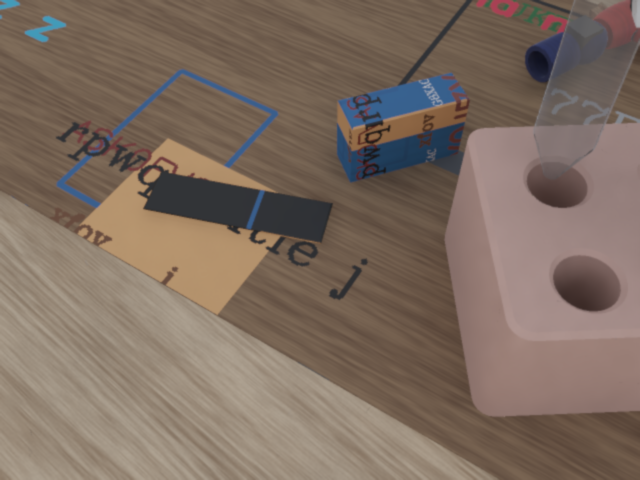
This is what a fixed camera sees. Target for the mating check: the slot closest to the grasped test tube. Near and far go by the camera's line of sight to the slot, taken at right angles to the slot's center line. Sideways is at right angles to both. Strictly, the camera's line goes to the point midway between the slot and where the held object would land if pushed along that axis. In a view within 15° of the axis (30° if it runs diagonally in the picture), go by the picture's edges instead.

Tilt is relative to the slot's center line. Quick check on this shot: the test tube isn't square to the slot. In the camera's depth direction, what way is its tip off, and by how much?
Toward the camera, 2°
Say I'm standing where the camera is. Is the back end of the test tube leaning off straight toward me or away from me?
Away
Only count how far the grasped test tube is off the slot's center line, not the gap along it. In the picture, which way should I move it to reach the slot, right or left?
right
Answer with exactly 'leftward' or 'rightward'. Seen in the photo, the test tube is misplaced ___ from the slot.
leftward
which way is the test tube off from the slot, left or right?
left
